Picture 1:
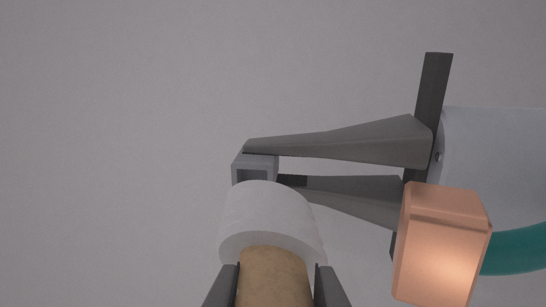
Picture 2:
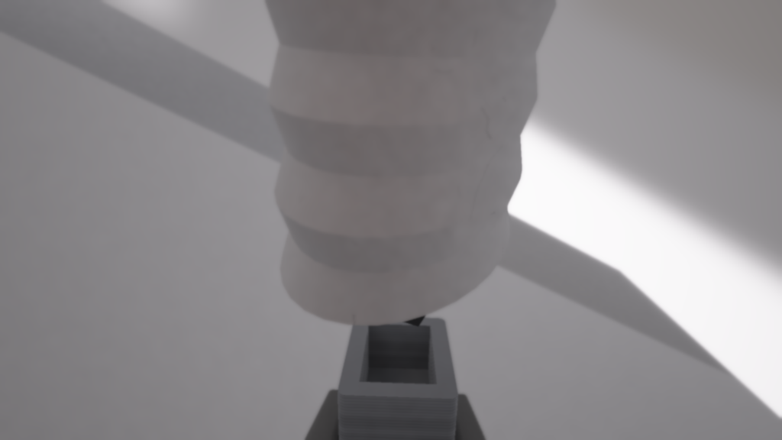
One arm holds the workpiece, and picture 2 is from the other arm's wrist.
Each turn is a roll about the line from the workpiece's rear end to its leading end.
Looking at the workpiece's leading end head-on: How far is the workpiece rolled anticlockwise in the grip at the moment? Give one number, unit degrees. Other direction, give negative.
+20
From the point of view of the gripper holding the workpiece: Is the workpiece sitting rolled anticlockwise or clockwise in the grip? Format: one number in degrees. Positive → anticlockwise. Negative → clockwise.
-20
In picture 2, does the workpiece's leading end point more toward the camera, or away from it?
Away
